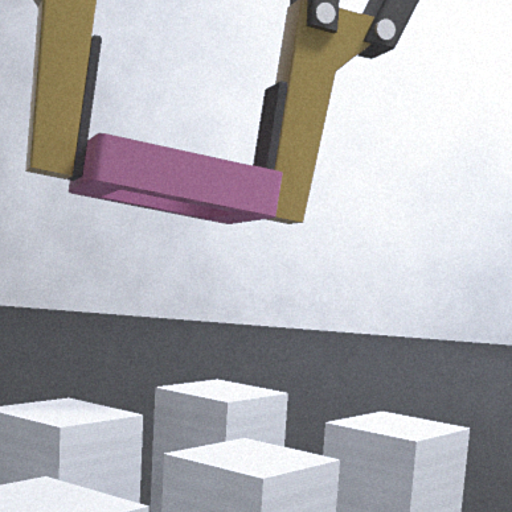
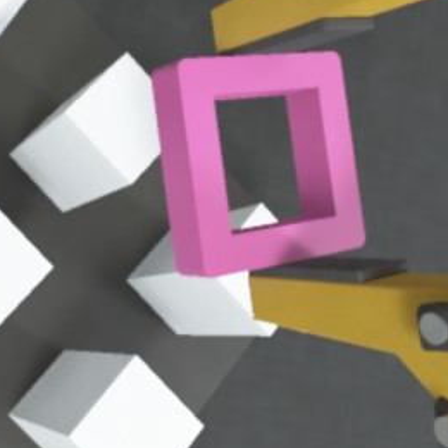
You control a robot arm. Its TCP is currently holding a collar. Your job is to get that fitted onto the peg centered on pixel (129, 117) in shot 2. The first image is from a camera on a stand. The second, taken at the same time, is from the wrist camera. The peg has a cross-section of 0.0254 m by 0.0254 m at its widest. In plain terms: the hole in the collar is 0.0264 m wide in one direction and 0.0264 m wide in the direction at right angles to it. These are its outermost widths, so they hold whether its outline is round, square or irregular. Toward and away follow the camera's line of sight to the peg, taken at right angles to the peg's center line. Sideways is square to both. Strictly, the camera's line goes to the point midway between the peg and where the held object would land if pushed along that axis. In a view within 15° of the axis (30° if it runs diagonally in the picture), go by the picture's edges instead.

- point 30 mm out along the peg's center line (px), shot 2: [181, 84]
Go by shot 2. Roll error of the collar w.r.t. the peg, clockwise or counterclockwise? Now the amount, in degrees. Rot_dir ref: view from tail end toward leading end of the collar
35 degrees clockwise
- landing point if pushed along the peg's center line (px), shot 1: [158, 412]
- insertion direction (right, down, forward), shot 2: [-0.38, 0.20, 0.90]
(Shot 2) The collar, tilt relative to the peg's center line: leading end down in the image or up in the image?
up
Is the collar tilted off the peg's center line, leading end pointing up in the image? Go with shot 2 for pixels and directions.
yes
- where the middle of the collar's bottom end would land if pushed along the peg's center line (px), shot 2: [145, 198]
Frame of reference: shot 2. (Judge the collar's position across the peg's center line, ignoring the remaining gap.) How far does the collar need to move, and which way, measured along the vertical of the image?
21.1 mm toward the top
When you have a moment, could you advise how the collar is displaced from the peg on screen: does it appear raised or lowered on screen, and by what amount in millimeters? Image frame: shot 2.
Lowered, 21.1 mm
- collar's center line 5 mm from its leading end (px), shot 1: [170, 182]
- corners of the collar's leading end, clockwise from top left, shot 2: [148, 69], [306, 60], [331, 245], [176, 277]
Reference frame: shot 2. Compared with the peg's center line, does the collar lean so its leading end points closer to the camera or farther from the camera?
closer
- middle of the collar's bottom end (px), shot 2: [245, 162]
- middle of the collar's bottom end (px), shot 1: [167, 204]
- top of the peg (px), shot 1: [64, 411]
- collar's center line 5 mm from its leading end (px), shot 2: [260, 160]
